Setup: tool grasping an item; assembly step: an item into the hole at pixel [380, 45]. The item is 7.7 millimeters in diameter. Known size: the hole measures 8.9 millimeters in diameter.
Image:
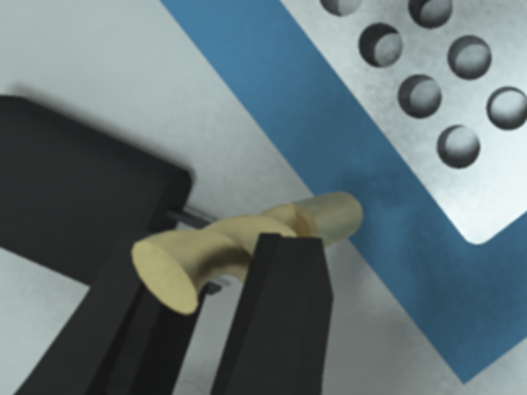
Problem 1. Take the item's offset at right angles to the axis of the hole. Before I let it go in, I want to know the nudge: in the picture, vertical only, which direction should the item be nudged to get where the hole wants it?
Up

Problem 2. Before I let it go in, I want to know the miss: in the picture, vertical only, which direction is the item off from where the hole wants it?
Down

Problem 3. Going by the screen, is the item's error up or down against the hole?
The error is down on the screen.

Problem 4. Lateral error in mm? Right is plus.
-2 mm

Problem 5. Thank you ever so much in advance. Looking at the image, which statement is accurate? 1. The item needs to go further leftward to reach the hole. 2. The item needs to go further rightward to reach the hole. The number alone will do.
2
